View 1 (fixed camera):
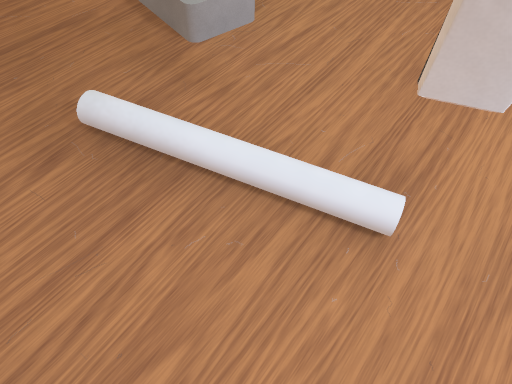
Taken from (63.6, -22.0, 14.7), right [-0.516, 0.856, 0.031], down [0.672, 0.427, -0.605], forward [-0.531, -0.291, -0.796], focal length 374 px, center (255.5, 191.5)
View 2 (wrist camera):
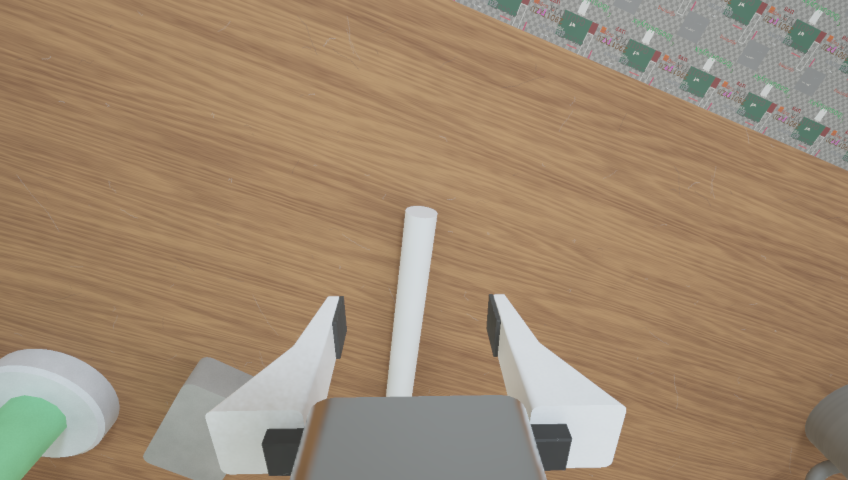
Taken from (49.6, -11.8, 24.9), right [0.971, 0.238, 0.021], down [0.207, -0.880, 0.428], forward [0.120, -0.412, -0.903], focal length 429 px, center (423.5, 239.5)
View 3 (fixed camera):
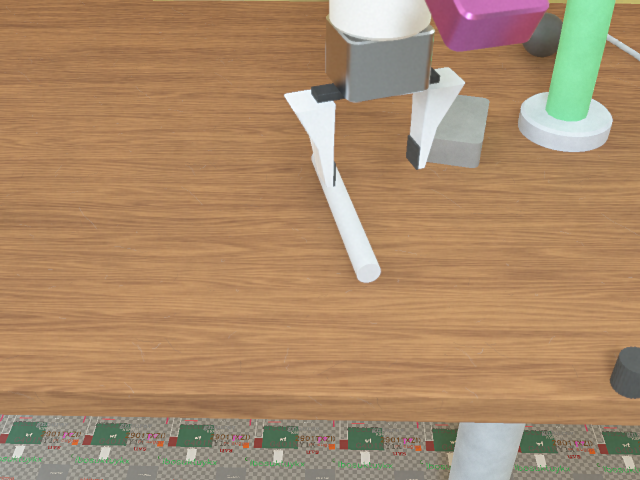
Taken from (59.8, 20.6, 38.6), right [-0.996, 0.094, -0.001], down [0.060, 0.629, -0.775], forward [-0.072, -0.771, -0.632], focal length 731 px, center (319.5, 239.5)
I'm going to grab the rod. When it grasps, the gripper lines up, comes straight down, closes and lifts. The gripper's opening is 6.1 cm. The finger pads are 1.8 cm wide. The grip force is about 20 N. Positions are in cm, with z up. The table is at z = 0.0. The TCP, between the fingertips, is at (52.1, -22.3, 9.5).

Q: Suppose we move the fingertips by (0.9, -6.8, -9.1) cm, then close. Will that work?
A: Yes
